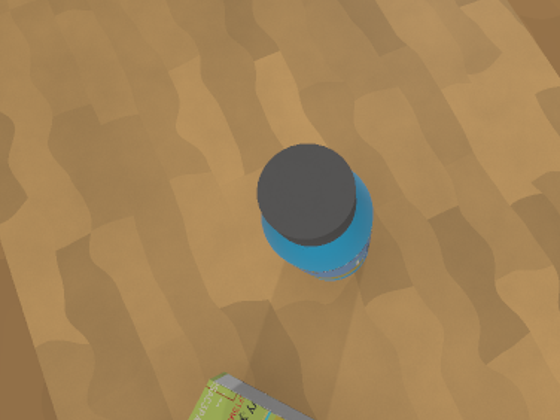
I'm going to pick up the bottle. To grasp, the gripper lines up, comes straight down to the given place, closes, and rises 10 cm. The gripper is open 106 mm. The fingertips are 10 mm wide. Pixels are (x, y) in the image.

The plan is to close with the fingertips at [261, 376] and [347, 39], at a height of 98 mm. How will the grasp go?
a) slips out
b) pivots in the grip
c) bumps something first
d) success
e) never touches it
d
